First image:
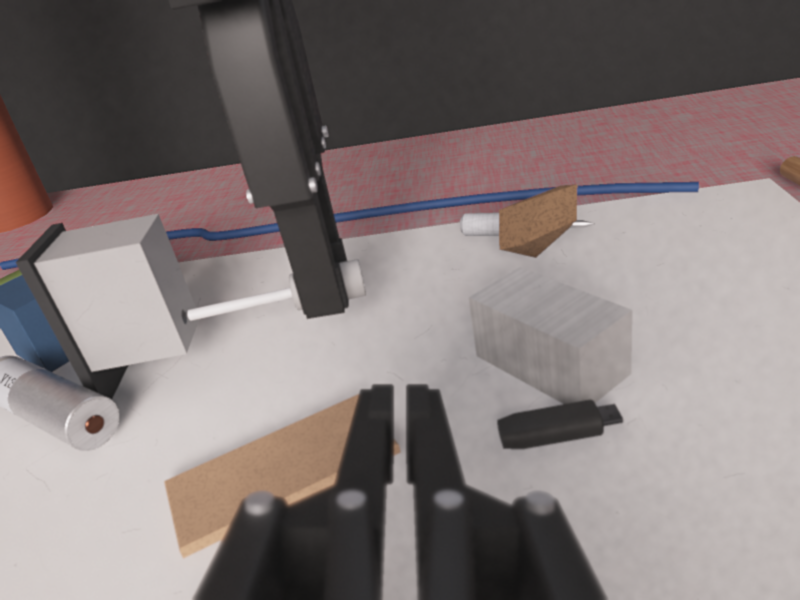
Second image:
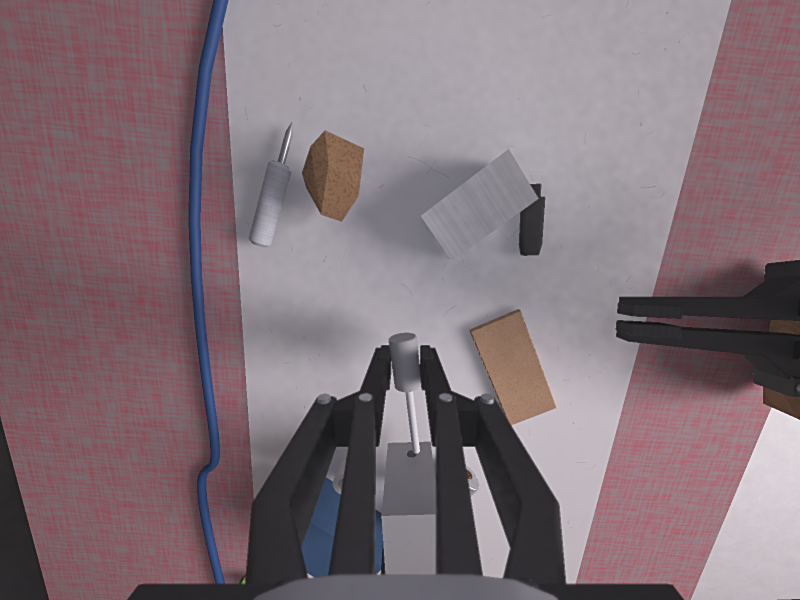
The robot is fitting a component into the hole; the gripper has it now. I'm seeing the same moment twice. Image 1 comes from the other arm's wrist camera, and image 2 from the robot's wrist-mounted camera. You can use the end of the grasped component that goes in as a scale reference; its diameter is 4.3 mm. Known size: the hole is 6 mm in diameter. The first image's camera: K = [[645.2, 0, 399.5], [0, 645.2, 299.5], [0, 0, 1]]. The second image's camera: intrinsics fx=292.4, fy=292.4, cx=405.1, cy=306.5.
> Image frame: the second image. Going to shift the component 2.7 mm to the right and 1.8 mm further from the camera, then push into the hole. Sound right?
No. That move goes the wrong way. Tilt the component's back end 4 degrees to the right, pivoting on its tip. Move the component 2.7 mm to the left and 1.8 mm further from the camera. Then push it straight in.

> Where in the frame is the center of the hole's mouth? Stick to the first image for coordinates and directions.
(184, 316)

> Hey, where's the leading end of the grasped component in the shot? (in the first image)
(189, 315)

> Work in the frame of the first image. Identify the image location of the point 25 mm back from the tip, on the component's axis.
(250, 301)

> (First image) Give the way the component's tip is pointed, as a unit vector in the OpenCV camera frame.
[-0.98, 0.22, -0.04]

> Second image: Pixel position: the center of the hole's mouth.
(411, 453)

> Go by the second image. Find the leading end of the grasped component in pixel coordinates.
(416, 450)

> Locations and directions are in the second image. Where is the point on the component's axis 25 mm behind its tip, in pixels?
(411, 413)

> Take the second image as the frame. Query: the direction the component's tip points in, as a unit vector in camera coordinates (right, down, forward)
[0.11, 0.97, 0.23]

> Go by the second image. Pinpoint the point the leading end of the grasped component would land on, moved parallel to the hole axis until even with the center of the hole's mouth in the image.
(416, 455)

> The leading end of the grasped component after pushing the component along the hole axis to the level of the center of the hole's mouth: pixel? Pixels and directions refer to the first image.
(181, 316)
